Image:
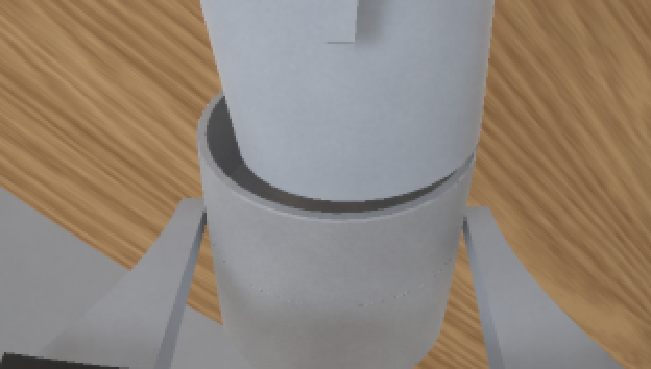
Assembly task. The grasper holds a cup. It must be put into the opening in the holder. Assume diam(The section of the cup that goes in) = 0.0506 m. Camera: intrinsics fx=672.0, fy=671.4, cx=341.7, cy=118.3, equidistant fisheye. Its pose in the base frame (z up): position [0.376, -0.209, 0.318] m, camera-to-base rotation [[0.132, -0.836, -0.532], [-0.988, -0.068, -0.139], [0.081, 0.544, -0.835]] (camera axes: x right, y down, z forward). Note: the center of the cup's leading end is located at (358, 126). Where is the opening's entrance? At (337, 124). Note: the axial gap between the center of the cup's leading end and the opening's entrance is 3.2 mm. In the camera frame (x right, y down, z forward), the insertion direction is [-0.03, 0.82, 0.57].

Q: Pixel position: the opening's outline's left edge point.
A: (208, 119)
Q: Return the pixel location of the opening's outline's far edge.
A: (341, 59)
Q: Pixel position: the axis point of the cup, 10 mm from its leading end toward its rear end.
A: (355, 84)
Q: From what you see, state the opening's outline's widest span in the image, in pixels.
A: 262
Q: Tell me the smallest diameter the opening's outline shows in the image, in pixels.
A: 152
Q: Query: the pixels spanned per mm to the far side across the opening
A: 2.6
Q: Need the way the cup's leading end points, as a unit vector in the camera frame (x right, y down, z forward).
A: [0.08, 0.85, 0.51]
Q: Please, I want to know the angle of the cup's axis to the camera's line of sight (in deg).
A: 58
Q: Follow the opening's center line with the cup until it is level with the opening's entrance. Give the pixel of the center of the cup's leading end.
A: (358, 138)
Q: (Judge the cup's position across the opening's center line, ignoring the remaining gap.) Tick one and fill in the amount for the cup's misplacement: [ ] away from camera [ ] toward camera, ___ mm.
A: Toward camera, 5.0 mm
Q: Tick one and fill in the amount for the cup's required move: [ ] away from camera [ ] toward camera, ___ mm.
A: Away from camera, 5.0 mm
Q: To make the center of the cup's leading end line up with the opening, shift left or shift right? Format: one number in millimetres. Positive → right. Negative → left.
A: -4.6
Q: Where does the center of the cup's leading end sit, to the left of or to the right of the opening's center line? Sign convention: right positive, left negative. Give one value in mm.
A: 4.6
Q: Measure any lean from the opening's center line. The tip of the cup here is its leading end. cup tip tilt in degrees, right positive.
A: 6
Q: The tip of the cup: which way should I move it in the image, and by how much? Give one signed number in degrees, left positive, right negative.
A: 6°
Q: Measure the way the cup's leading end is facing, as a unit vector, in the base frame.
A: [-0.98, -0.21, 0.04]
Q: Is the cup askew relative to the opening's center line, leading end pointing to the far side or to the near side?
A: near side
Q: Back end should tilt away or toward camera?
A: toward
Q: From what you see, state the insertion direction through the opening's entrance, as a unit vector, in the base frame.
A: [-0.99, -0.11, -0.03]
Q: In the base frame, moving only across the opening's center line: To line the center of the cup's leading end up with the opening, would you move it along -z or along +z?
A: -z
